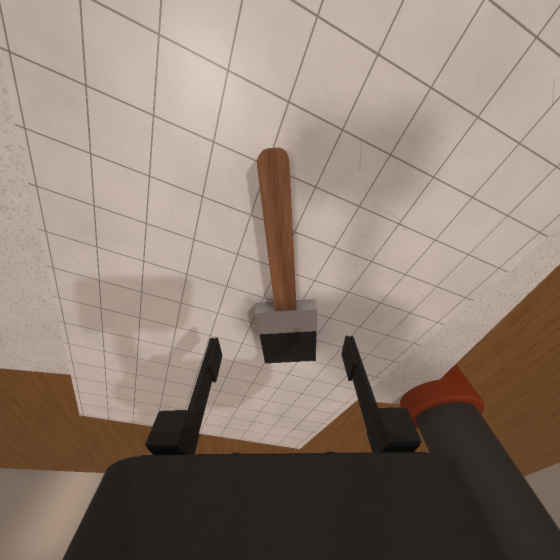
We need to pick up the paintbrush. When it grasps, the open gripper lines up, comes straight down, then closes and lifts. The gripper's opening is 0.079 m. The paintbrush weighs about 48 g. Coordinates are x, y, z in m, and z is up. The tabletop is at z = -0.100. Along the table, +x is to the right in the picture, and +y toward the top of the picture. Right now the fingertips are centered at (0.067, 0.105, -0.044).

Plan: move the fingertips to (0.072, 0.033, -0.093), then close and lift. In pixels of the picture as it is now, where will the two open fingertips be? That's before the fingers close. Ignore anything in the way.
(246, 353) and (325, 352)

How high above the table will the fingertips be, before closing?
0.007 m

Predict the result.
It's held firmly, and lifts cleanly.

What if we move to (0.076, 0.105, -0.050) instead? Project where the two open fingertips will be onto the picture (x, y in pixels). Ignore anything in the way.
(235, 339) and (354, 338)

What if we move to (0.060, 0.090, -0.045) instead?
(214, 359) and (329, 358)

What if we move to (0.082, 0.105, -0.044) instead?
(244, 346) and (366, 344)
